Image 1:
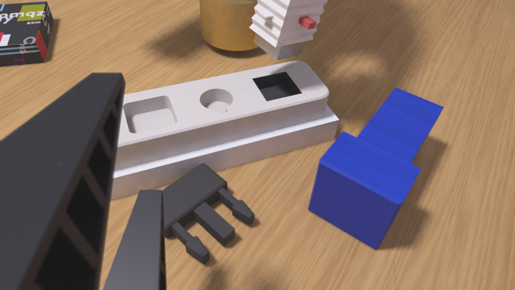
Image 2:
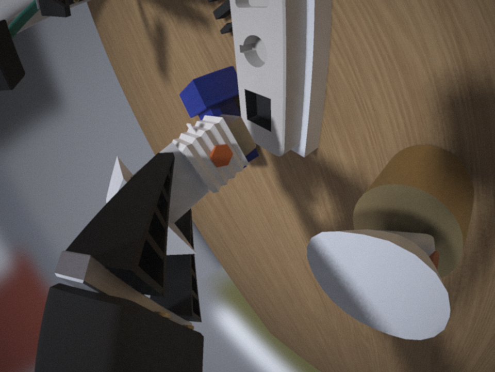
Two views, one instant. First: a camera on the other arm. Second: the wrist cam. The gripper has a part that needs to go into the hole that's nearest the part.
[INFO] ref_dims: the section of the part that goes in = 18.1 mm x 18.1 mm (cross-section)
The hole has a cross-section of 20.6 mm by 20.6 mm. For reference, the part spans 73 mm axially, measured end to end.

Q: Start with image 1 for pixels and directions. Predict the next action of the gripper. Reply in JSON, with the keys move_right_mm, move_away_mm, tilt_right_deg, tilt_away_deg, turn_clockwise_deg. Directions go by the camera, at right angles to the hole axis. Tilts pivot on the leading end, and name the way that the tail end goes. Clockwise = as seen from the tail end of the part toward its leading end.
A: {"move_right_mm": 1.7, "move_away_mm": -6.1, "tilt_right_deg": -11, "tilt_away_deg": -6, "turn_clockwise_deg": 18}
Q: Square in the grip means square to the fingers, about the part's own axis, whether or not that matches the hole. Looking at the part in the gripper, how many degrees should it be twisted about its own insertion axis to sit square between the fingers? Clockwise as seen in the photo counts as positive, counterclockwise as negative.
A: 24°
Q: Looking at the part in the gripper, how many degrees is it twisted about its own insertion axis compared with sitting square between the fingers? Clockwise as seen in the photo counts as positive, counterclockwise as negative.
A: -24°
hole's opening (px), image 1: (276, 85)
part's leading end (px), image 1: (277, 48)
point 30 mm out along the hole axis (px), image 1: (281, 36)
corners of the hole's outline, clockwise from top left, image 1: (251, 78), (285, 71), (302, 93), (266, 101)
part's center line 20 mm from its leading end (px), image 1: (288, 12)
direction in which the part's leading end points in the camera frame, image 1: [-0.24, 0.73, 0.64]
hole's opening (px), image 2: (257, 110)
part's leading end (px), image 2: (239, 129)
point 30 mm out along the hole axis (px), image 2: (214, 131)
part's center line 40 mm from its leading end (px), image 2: (177, 180)
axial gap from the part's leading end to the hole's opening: 18.8 mm
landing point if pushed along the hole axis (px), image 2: (265, 115)
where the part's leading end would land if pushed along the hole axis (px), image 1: (274, 78)
